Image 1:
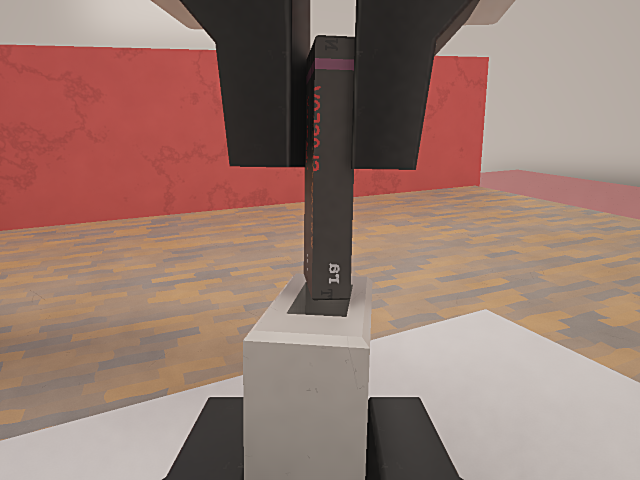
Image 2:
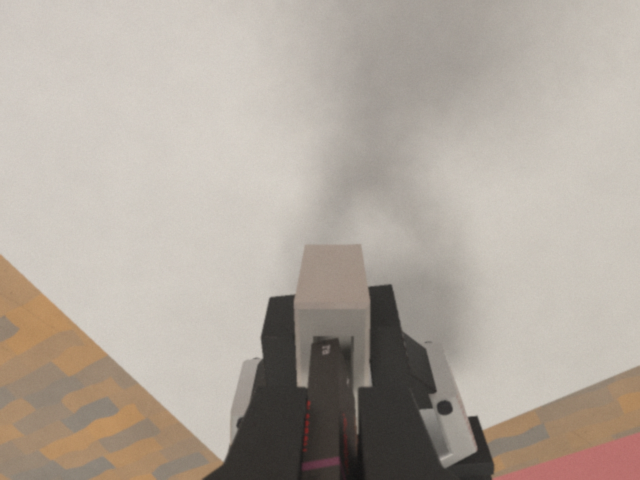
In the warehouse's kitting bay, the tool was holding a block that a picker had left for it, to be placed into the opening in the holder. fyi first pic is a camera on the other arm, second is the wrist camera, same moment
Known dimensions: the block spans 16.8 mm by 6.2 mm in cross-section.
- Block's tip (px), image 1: (324, 286)
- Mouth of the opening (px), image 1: (323, 297)
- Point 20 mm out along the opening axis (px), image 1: (325, 180)
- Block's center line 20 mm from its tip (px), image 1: (326, 171)
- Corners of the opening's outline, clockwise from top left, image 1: (305, 282), (353, 284), (346, 317), (286, 313)
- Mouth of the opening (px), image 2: (333, 373)
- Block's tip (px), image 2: (333, 370)
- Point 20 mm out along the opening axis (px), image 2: (333, 434)
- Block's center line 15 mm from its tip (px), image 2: (333, 415)
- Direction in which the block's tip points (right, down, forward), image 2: [0.03, -0.33, 0.94]
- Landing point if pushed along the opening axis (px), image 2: (333, 366)
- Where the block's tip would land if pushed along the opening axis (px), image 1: (324, 294)
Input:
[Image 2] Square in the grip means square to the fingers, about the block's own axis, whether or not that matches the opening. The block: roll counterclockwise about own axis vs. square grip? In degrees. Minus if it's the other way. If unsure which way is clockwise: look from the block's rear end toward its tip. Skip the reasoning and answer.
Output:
+13.2
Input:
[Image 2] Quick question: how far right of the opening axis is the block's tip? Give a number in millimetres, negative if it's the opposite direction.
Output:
0.0
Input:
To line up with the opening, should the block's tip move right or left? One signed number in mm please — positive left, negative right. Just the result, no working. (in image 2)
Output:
0.0
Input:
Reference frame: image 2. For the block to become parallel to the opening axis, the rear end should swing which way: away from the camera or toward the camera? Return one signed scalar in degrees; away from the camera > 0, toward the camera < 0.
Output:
-0.5
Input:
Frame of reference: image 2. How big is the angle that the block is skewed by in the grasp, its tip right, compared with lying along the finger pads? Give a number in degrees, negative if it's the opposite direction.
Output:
+0.1
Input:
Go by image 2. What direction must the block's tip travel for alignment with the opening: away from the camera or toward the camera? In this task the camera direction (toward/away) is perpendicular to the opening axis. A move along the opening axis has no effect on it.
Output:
Away
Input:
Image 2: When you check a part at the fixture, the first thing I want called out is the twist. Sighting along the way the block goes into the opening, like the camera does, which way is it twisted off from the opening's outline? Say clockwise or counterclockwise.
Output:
counterclockwise
